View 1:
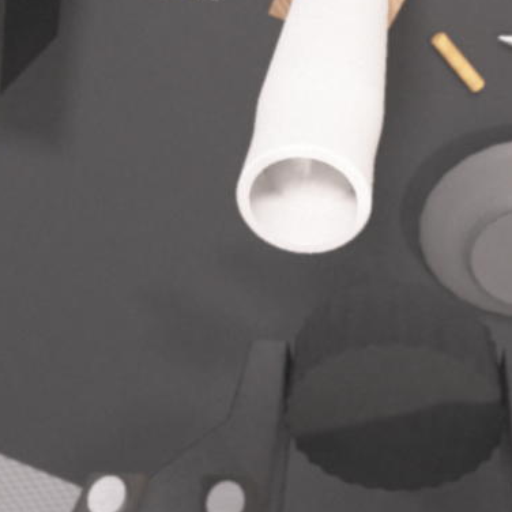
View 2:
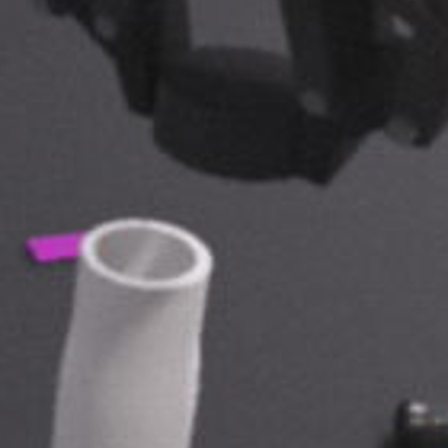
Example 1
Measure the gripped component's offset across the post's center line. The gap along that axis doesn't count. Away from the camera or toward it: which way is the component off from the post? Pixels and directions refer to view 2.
toward
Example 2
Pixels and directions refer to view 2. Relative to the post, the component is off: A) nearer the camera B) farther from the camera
A
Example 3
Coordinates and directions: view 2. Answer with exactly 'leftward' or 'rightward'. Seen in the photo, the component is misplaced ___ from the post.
rightward
